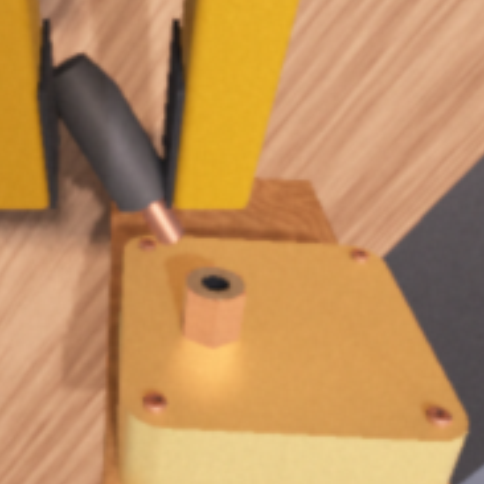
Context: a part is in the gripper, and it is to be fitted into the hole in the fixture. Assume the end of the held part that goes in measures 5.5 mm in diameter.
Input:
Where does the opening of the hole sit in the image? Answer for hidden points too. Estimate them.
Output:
(215, 283)
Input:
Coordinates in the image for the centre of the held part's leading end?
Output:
(173, 238)
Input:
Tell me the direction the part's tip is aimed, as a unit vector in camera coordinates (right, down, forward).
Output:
[0.49, 0.76, 0.42]
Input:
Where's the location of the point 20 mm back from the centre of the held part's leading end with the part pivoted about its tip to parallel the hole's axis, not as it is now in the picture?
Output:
(183, 140)
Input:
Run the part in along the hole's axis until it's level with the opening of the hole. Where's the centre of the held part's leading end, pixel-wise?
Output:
(169, 280)
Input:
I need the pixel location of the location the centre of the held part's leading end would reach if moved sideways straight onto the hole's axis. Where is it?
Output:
(221, 241)
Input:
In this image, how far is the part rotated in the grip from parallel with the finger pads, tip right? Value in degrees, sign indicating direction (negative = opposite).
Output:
30
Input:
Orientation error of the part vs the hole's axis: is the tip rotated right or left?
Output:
Right
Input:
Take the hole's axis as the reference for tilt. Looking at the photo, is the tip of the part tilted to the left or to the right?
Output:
To the right.
